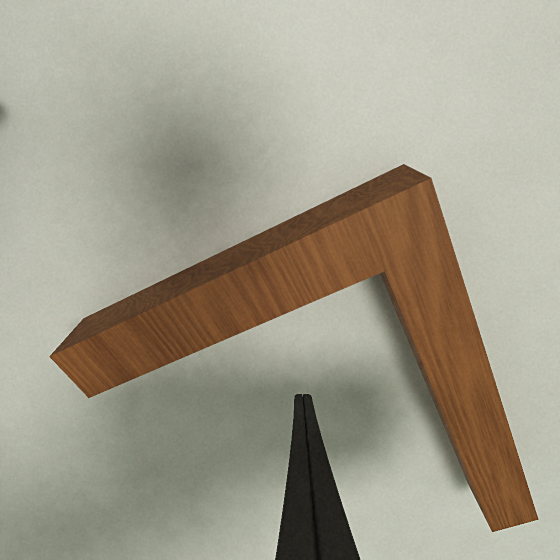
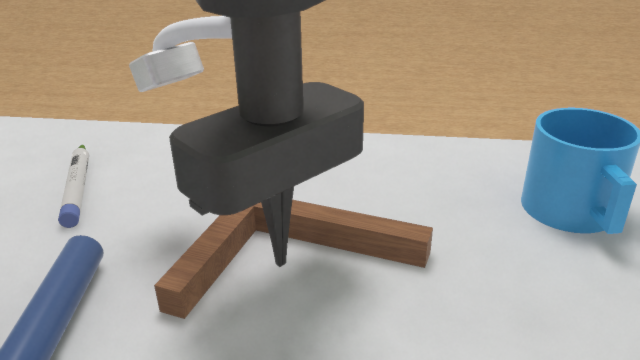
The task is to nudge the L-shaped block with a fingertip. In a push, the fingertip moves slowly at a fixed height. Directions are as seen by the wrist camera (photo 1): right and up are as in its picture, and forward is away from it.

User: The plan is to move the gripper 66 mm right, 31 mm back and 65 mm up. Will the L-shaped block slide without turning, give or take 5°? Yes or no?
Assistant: Yes

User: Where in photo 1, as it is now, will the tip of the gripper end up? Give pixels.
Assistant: [514, 225]

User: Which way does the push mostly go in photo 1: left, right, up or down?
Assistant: right

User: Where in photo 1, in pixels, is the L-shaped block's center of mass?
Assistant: [364, 347]
